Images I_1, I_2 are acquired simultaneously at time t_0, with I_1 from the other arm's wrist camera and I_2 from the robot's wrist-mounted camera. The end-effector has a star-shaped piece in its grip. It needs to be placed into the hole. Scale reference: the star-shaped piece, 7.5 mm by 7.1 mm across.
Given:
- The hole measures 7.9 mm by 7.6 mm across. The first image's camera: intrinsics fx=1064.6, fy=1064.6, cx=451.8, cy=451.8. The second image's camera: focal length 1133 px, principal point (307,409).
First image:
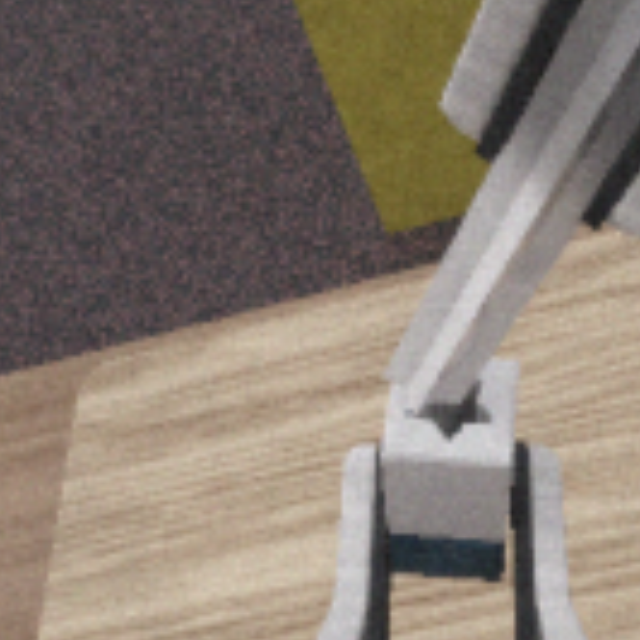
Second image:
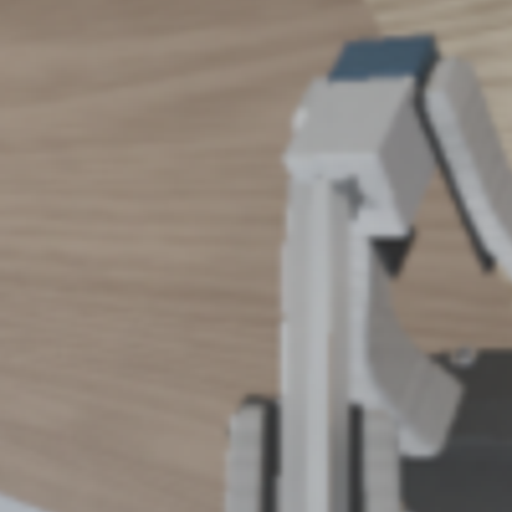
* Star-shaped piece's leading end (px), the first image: (424,380)
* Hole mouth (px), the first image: (452,405)
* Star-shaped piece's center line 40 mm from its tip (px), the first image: (616,54)
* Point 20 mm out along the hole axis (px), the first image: (452,247)
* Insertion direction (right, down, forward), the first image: [0.00, 0.57, 0.82]
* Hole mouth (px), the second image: (344,198)
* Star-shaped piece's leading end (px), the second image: (315,196)
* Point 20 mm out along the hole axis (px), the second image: (283,325)
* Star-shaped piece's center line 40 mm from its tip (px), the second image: (311,495)
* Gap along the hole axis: 1.5 mm
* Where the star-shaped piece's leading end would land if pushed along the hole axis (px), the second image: (319,188)
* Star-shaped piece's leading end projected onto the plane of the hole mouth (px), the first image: (424,389)
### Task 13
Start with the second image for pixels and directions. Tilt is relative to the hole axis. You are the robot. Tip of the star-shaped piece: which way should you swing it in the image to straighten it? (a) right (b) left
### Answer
a
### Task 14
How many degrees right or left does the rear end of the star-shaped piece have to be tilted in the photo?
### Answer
18.3° left.
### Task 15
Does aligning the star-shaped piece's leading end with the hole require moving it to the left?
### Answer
No
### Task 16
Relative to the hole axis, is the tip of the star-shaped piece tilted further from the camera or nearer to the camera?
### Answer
Further
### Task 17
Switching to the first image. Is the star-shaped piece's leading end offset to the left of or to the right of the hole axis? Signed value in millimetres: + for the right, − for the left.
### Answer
-2.5
